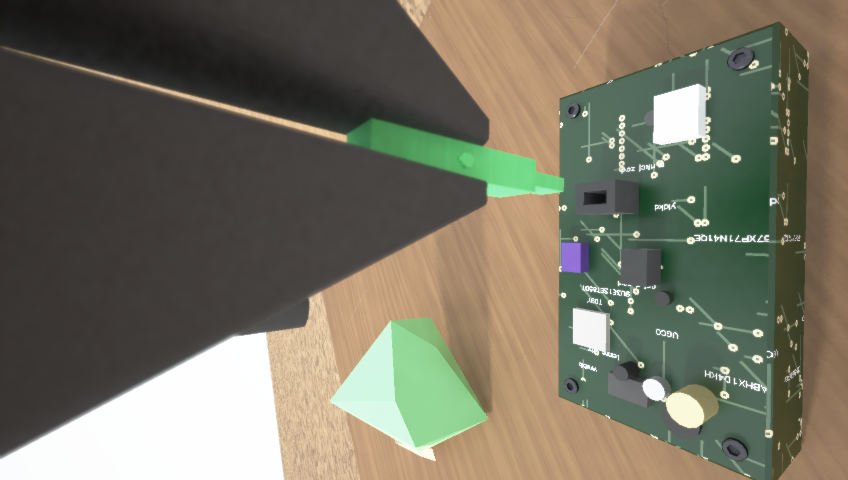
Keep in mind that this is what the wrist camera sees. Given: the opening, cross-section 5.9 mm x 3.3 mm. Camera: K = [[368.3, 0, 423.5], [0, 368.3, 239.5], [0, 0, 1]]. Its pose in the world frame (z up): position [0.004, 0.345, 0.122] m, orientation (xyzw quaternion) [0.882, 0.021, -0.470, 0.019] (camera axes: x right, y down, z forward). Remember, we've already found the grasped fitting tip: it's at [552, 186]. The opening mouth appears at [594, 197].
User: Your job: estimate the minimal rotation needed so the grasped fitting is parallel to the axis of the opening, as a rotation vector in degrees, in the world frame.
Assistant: [4, 0, 0]

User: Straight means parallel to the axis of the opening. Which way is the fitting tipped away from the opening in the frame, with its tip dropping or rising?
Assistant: dropping

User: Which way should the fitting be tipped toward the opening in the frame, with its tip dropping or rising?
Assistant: rising

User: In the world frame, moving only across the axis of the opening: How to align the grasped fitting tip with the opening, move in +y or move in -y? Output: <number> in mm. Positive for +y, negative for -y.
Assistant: -0.6

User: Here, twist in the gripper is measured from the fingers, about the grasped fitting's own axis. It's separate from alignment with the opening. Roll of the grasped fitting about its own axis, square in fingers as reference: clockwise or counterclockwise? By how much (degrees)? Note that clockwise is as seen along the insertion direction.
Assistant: 0 degrees

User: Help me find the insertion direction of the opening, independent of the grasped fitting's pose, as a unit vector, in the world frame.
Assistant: [0.00, 0.00, -1.00]

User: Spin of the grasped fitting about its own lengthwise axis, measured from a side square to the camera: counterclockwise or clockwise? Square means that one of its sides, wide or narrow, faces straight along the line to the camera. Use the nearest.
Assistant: Counterclockwise

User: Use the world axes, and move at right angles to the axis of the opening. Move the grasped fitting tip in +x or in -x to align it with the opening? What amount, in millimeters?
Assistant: 6.4 mm -x

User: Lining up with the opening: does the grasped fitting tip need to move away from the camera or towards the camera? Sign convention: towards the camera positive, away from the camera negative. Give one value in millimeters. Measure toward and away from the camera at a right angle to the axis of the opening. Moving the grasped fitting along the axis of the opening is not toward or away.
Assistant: -6.2

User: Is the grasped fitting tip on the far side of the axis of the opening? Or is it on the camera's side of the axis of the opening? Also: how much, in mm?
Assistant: 6.2 mm to the camera's side

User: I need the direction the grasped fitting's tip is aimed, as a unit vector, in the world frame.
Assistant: [0.00, -0.06, -1.00]

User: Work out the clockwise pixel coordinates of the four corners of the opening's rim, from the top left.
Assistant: [583, 191], [605, 189], [605, 203], [583, 204]

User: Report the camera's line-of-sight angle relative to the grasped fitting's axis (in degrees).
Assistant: 38

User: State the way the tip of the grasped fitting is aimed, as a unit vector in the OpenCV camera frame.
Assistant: [0.83, 0.05, 0.56]

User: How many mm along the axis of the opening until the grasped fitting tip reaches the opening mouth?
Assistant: 24.7 mm

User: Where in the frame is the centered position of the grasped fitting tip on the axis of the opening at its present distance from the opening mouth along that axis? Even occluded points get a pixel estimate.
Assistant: [526, 191]

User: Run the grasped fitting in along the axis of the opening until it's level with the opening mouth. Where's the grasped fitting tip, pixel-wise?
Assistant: [620, 193]
